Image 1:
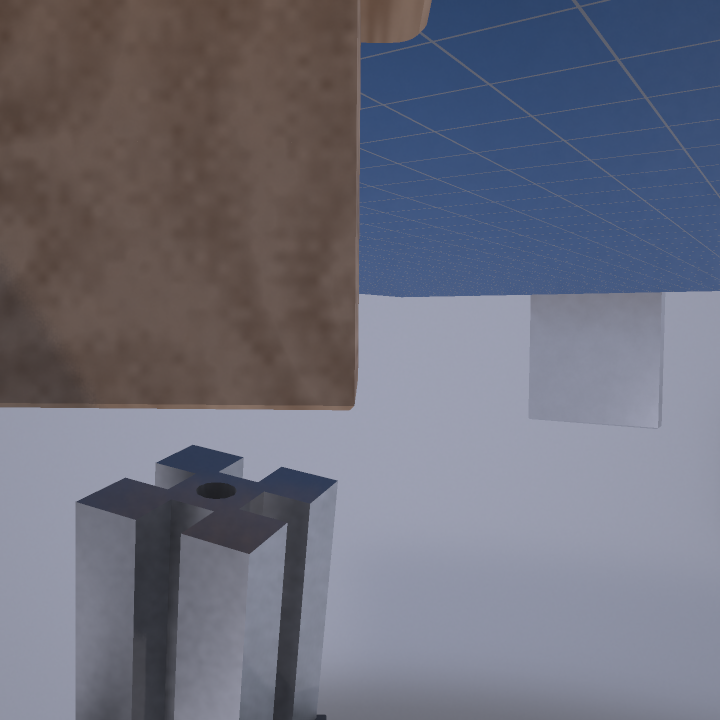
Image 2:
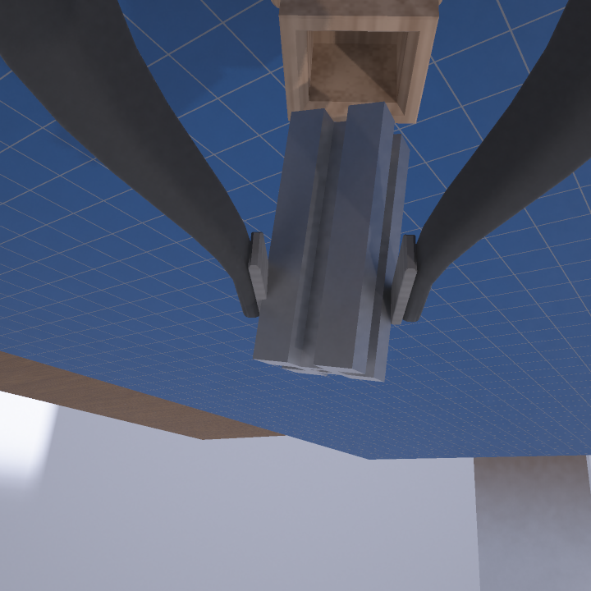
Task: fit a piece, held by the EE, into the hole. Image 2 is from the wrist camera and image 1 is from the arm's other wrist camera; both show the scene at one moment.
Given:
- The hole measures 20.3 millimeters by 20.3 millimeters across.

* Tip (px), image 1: [216, 490]
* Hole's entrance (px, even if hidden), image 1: [205, 392]
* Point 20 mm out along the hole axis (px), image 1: [206, 586]
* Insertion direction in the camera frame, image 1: [0.01, -1.00, -0.05]
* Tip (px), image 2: [352, 131]
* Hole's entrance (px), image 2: [354, 76]
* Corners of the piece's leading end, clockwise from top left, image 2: [291, 111], [384, 101], [409, 149], [327, 155]
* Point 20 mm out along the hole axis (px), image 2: [351, 153]
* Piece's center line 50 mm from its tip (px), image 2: [322, 362]
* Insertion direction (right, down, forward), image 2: [0.07, -0.92, 0.38]
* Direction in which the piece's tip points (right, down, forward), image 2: [0.14, -0.97, 0.20]
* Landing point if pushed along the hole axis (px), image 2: [354, 91]
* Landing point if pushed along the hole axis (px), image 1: [216, 388]

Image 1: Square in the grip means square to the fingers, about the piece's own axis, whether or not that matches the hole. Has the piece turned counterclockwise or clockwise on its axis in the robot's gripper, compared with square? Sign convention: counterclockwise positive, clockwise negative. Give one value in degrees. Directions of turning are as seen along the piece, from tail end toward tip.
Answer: 22

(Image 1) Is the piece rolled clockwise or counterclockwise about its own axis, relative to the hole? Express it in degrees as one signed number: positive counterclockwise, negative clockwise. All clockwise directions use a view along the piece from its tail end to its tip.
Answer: 21

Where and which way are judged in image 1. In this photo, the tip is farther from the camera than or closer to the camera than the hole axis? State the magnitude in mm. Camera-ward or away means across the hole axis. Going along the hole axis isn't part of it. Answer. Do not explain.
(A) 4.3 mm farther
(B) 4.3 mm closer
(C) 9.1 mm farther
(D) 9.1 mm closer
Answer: A

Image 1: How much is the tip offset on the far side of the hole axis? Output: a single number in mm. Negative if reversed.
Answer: 4.3

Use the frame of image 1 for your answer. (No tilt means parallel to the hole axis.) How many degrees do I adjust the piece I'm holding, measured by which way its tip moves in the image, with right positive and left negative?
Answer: -3°

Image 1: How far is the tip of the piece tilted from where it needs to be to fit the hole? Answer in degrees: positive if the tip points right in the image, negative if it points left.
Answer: +3°

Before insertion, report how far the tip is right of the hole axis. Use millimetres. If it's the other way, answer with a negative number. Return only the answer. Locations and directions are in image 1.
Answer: 1.1

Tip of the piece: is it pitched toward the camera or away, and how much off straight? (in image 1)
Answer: Toward, 11°
